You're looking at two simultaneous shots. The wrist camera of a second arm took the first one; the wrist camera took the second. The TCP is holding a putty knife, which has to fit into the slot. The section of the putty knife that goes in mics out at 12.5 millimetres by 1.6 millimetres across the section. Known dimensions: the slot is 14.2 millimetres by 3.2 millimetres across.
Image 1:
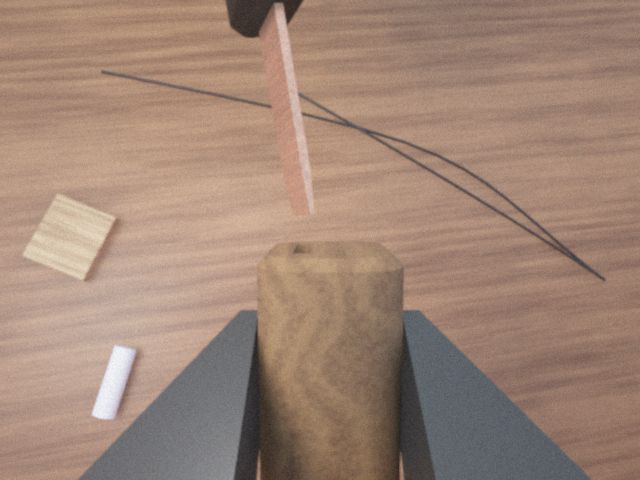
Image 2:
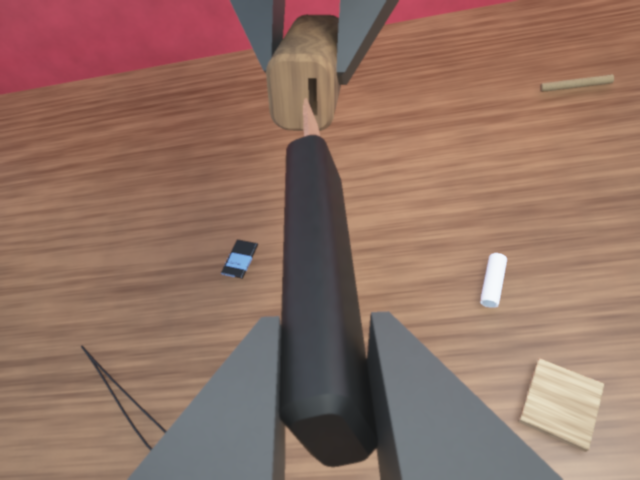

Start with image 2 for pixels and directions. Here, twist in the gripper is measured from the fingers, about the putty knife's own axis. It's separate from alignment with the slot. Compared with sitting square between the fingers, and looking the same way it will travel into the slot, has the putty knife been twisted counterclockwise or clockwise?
counterclockwise
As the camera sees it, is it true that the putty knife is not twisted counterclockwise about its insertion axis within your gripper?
No
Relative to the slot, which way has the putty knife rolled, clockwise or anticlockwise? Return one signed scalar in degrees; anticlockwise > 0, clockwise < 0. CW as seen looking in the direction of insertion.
19
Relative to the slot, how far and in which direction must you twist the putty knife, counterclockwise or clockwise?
Twist it 19° clockwise.
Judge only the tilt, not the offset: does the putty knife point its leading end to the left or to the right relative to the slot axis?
left
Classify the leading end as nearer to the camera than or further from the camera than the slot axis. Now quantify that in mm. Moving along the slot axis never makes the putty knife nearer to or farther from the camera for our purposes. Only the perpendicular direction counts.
further, 2.8 mm
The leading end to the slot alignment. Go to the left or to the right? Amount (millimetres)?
left, 1.1 mm
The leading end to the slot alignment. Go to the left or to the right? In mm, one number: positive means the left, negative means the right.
1.1
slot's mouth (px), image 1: (303, 248)
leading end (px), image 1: (303, 214)
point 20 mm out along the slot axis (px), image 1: (303, 139)
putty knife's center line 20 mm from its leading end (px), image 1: (285, 109)
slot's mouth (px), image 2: (312, 97)
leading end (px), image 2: (311, 111)
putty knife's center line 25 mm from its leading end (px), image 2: (313, 145)
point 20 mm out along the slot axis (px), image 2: (304, 120)
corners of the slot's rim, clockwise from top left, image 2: (307, 77), (316, 78), (317, 115), (309, 115)
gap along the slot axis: 6.1 mm
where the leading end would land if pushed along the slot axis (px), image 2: (313, 105)
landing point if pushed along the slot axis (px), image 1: (303, 246)
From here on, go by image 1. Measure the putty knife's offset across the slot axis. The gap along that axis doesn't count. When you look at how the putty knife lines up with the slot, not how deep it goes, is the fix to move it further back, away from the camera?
No
